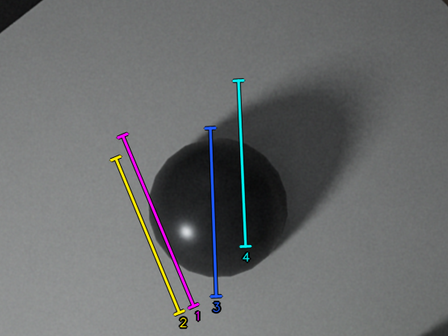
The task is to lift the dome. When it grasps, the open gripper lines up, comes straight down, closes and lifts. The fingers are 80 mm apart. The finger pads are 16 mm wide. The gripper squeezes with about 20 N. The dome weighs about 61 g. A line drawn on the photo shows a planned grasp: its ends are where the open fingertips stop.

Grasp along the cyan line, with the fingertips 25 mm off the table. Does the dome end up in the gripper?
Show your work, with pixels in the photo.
Open fingertips: (238, 80) and (245, 246)
Way in: a finger hits the dome at (229, 247).
Answer: No
